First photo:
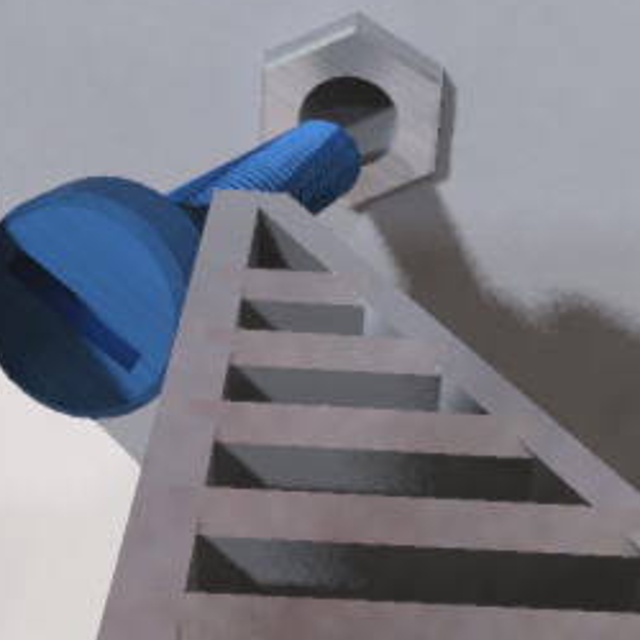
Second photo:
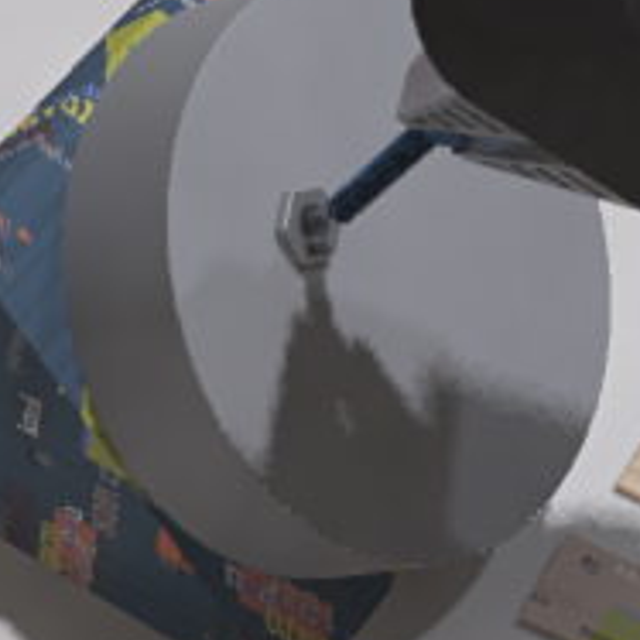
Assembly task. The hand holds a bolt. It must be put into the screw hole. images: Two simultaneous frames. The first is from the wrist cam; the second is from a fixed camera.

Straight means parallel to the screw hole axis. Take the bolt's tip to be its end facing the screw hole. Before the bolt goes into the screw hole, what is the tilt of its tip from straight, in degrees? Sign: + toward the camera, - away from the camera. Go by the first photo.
-13°
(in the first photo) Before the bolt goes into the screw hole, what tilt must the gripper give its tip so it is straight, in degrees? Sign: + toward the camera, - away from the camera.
+13°
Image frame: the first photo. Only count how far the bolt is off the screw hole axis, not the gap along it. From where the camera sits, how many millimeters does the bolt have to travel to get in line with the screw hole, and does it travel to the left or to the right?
1.3 mm, to the right
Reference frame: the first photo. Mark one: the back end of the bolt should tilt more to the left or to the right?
right
